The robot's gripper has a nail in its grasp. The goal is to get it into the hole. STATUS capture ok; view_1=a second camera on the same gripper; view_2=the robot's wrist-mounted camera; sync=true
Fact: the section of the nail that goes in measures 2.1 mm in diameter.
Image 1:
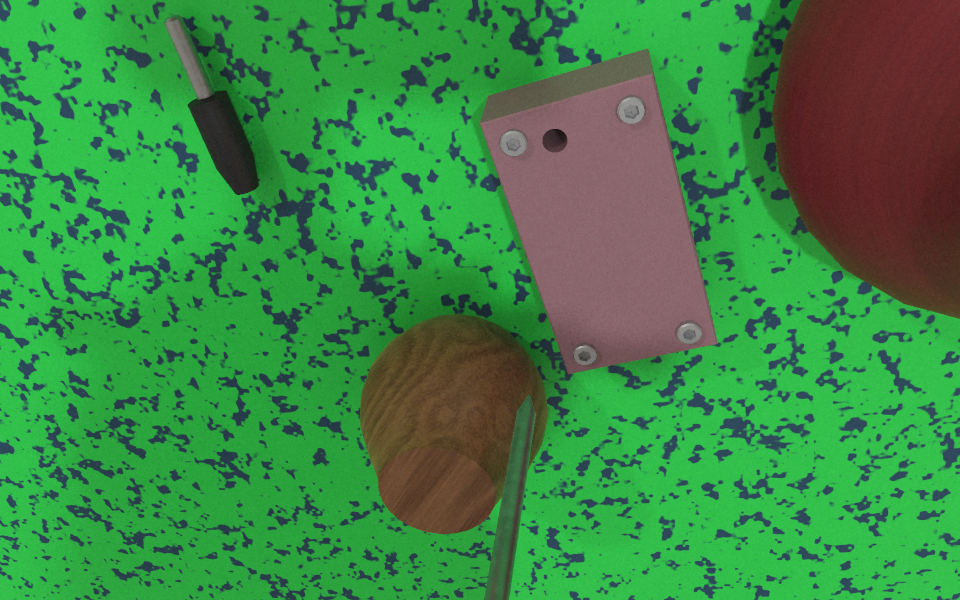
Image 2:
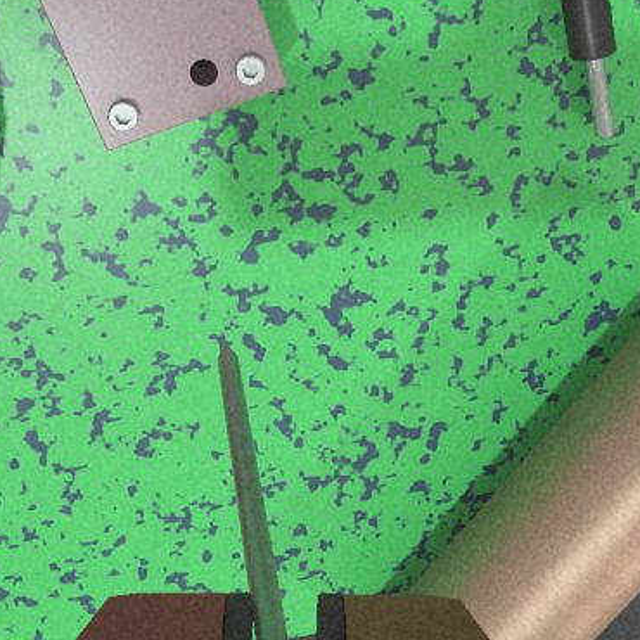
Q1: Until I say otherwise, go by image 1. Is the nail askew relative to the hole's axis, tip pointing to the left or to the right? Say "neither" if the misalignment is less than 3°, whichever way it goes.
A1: neither

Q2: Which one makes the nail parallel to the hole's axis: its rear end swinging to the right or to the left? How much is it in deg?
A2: 2° right

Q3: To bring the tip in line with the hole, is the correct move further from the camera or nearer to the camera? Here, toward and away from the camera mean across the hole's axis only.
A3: further
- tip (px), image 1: [529, 396]
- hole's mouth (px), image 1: [554, 140]
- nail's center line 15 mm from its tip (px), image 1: [513, 492]
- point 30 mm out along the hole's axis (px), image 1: [548, 207]
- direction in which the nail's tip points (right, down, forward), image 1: [0.15, -0.52, 0.84]
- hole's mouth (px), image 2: [203, 72]
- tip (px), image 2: [225, 343]
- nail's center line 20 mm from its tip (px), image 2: [245, 473]
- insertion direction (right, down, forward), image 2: [-0.11, -0.37, 0.92]
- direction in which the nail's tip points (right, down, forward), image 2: [-0.15, -0.38, 0.91]
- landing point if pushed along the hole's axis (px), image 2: [204, 96]
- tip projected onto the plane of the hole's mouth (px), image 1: [556, 119]
